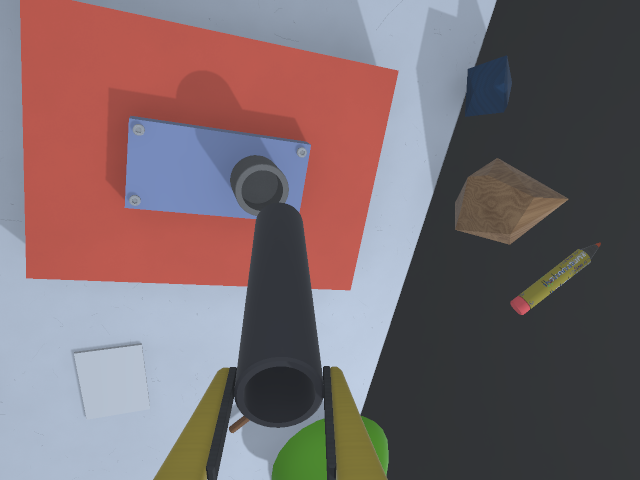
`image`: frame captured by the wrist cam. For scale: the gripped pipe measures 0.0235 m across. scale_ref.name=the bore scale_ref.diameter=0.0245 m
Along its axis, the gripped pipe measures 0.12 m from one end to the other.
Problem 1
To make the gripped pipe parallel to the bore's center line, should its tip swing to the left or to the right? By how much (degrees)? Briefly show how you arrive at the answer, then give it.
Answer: Tip at x=279, y=225
50 mm back along its center line: x=279, y=271
If it were straight, that would be at x=304, y=266
The difference has a component of 25.0 px to the left
At about 2.48 px/mm, that's 25.0 / 2.48 = 10.1 mm
Its back end leans asin(10.1 / 50) = 12° that way, so its tip points to the right
Final answer: left, 12°

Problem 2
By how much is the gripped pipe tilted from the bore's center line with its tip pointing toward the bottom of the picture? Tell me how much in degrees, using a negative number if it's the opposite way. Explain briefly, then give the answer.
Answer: Tip at x=279, y=225
50 mm back along its center line: x=279, y=271
If it were straight, that would be at x=304, y=266
The difference has a component of 3.5 px toward the bottom of the picture
At about 2.28 px/mm, that's 3.5 / 2.28 = 1.5 mm
Its back end leans asin(1.5 / 50) = 2° that way, so its tip points toward the top of the picture
Final answer: -2

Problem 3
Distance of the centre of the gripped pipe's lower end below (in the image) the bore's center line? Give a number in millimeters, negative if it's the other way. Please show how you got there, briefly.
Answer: Tip at x=279, y=225, bore at x=262, y=190
Gap along the axis ≈ 50.1 mm
Pushed straight in, it lands at x=262, y=197
Its miss has a component of 6.4 px toward the bottom of the picture
Scale that way ≈ 1.65 px/mm
Offset = 6.4 / 1.65 = 3.9 mm
Final answer: 3.9
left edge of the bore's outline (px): x=241, y=192
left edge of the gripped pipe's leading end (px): x=255, y=225
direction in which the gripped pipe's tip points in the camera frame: [-0.09, -0.40, 0.91]
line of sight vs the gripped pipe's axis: 22°
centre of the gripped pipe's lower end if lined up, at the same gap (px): x=279, y=217
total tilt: 12°
